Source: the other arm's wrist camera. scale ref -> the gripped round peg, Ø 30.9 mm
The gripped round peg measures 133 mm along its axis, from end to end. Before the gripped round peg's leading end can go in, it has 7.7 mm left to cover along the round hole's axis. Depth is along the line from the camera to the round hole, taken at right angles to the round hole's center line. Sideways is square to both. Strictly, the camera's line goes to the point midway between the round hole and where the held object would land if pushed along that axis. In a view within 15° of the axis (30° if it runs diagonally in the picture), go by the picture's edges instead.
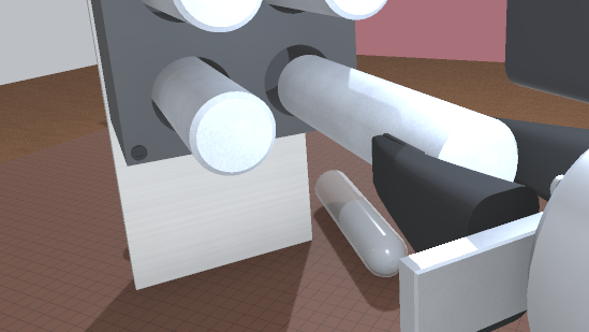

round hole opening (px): [299, 81]
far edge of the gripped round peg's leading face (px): [328, 96]
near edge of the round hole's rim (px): [268, 66]
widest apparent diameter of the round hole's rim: 73 px
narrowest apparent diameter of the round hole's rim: 67 px
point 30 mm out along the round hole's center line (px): [324, 92]
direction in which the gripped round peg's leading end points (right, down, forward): [-0.49, -0.22, 0.84]
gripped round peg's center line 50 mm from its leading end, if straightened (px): [352, 107]
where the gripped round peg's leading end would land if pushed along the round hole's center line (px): [300, 82]
